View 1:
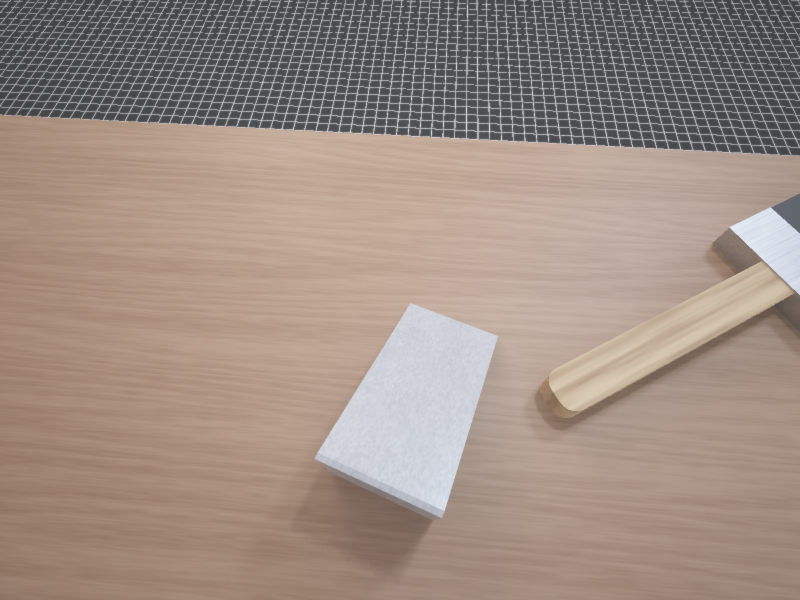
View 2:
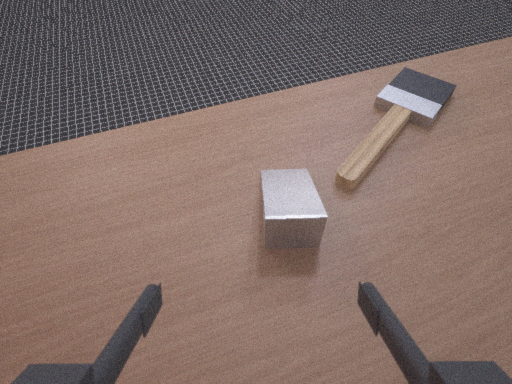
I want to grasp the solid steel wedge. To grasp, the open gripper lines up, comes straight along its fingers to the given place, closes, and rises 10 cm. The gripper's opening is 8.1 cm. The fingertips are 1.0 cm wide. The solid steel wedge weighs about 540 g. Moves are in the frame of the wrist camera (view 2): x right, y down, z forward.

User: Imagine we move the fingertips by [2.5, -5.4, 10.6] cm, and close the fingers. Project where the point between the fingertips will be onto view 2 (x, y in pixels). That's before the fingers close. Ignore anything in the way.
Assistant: [291, 174]

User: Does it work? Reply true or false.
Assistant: false

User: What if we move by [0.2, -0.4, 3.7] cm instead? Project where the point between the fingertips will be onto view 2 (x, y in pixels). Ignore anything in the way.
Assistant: [263, 265]

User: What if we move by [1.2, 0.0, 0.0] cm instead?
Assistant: [289, 293]

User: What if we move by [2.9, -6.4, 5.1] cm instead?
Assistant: [309, 152]

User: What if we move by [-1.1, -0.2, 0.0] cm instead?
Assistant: [232, 288]

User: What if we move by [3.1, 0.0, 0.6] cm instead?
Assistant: [330, 288]

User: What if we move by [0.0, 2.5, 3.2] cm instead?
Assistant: [259, 323]

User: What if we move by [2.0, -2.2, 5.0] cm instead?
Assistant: [294, 227]
